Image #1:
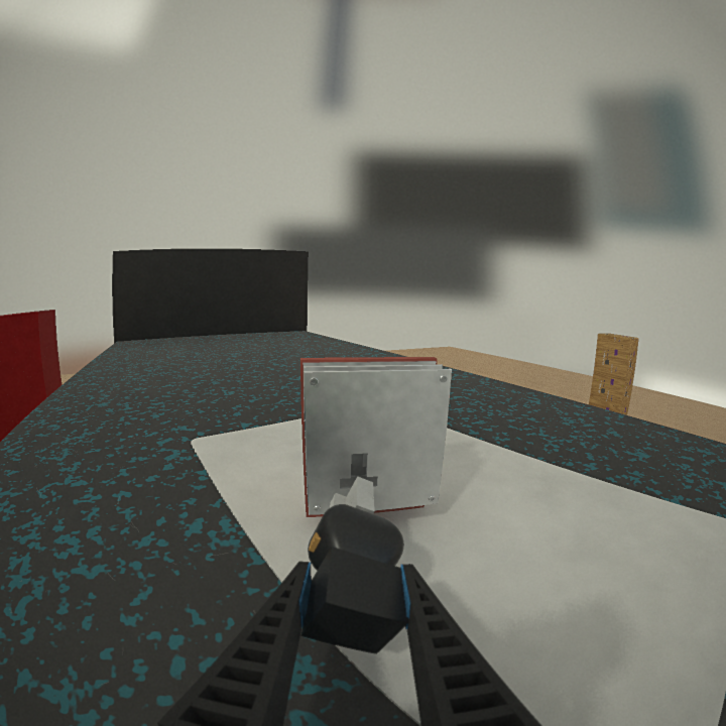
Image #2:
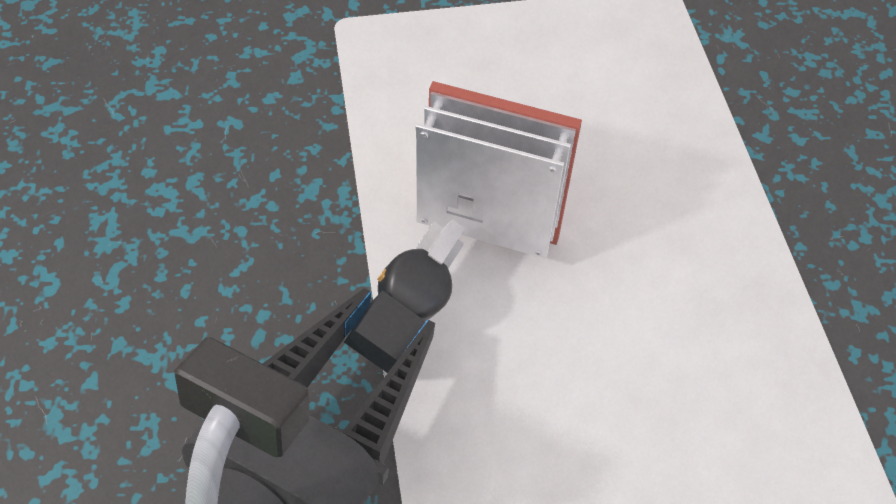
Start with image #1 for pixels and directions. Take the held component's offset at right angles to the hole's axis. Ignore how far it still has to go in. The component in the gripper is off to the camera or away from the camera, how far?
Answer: Away from the camera, 6.2 mm.
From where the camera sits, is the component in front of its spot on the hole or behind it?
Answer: behind
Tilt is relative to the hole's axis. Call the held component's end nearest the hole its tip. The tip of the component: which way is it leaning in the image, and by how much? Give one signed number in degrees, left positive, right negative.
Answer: -10°
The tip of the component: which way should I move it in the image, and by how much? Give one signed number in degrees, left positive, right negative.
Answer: 10°
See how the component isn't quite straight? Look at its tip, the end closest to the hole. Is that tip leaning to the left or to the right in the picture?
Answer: Right
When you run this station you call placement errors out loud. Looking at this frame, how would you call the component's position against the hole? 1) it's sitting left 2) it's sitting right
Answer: 1
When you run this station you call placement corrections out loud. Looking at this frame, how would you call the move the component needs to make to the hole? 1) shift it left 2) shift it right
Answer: 2
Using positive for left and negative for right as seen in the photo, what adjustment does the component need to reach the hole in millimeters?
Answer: -5.8 mm
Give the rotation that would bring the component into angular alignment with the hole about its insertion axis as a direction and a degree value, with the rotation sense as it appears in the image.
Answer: anticlockwise 23 deg
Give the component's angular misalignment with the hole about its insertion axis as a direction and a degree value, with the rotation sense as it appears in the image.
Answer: clockwise 23 deg
